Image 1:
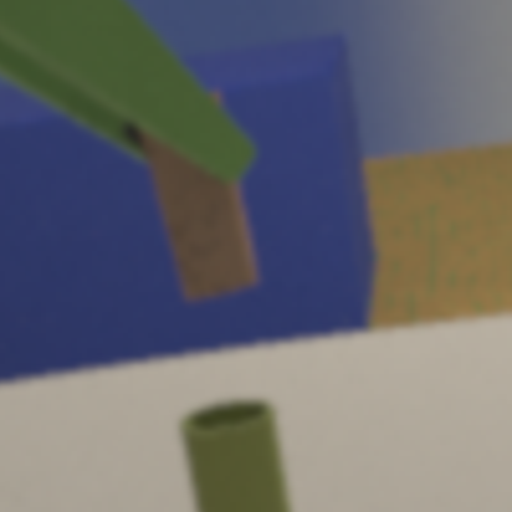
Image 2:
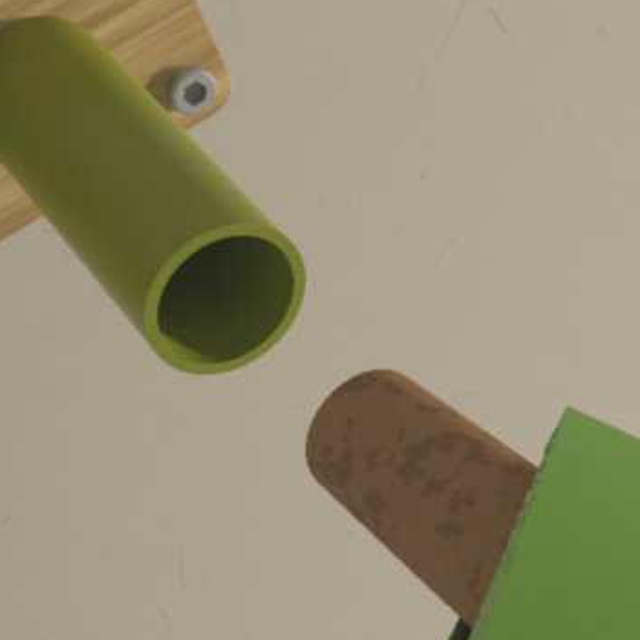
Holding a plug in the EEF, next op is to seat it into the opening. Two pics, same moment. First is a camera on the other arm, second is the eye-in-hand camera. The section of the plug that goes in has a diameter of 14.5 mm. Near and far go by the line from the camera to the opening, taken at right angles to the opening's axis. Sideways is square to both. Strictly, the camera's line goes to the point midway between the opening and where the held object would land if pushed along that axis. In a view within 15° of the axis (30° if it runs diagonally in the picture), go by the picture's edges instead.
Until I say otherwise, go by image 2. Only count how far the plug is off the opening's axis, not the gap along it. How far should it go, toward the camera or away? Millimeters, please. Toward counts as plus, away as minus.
+2.8 mm
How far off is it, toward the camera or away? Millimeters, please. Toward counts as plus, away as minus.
-2.8 mm
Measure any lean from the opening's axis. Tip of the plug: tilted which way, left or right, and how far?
6° to the left
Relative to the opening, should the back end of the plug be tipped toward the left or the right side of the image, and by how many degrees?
Toward the left side, 6 degrees
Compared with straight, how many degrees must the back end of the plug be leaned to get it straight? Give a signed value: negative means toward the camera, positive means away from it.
+5°
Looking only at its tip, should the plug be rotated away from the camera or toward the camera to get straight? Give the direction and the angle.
Toward the camera, 5°
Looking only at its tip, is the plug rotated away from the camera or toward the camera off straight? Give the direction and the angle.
Away from the camera, 5°
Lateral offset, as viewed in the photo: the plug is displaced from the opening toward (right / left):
Right
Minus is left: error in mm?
1.6 mm
